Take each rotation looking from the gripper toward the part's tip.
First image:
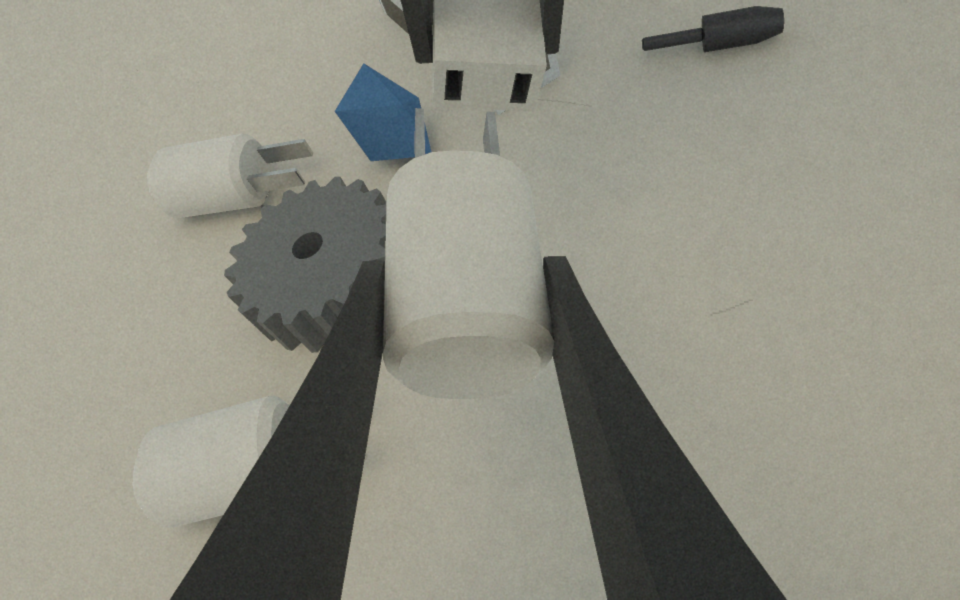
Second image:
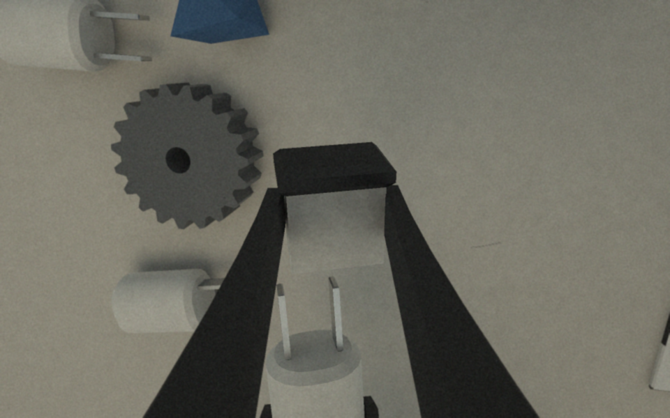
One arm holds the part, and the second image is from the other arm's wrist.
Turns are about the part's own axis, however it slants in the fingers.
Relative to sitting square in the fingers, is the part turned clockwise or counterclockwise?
clockwise
